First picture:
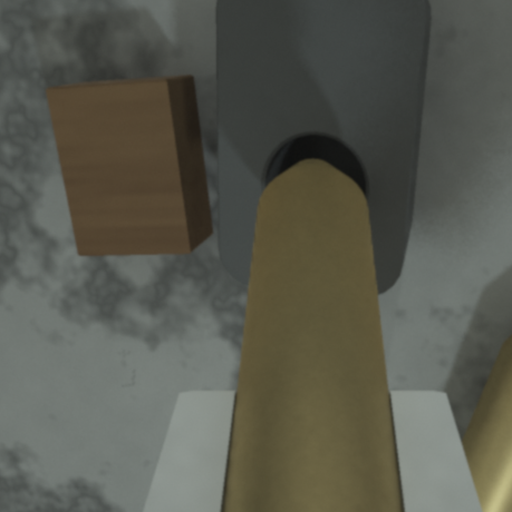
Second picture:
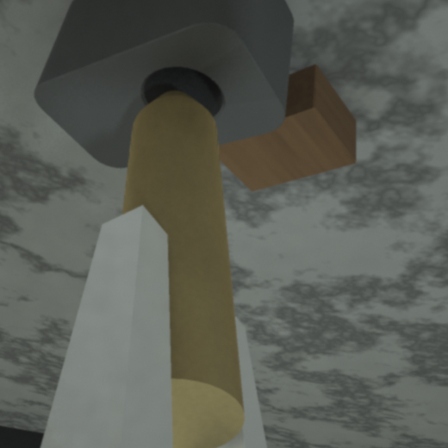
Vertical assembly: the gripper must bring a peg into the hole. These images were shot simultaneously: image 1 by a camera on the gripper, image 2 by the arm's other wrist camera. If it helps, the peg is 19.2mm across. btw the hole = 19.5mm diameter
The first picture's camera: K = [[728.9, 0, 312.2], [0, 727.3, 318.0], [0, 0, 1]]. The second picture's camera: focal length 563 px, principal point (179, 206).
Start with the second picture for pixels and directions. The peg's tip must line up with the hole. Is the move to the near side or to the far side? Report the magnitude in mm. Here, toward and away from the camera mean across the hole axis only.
near side, 0.9 mm

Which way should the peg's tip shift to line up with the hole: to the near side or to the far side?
near side

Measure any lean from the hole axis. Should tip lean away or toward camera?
toward

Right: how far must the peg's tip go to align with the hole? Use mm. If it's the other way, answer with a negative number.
1.2

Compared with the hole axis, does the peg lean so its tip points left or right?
left

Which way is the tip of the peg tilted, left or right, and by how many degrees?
Left, 6 degrees
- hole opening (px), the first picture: (314, 187)
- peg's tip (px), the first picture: (312, 182)
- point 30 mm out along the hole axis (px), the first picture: (279, 227)
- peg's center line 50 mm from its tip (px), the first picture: (312, 371)
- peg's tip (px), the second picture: (175, 108)
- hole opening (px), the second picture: (182, 98)
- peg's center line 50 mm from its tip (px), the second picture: (173, 255)
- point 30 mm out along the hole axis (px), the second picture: (159, 201)
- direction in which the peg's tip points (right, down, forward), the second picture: [0.00, -0.64, 0.77]
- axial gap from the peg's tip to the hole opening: 2.9 mm
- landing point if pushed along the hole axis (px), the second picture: (177, 100)
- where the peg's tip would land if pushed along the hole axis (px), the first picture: (315, 179)
